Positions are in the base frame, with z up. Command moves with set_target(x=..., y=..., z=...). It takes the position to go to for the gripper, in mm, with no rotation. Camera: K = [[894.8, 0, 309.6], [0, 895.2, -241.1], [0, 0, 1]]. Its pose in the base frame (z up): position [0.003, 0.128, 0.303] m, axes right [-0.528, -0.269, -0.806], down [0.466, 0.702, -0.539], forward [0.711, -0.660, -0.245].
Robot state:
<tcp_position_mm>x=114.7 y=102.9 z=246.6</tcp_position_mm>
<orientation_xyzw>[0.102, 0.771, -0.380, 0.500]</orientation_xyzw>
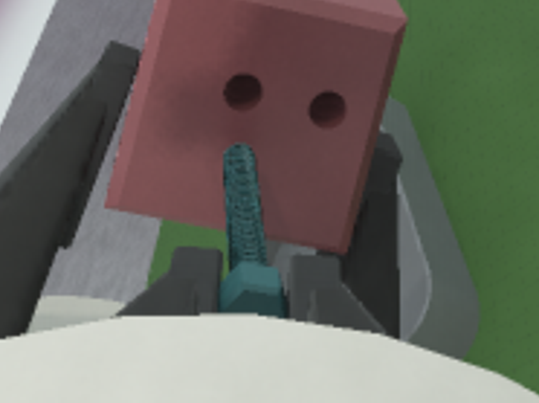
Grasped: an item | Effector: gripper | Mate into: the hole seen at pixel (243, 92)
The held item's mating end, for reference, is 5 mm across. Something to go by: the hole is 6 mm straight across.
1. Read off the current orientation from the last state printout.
[0.102, 0.771, -0.380, 0.500]

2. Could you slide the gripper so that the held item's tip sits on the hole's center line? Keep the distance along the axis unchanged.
set_target(x=109.9, y=96.8, z=250.8)
